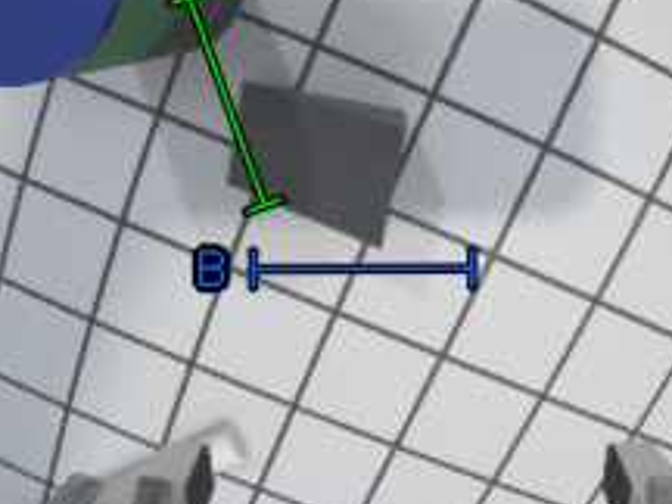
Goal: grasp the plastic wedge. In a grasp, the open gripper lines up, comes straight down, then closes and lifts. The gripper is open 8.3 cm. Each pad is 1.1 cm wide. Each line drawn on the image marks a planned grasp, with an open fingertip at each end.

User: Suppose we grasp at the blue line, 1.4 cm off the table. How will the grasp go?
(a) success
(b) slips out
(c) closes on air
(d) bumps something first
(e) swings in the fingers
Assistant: c
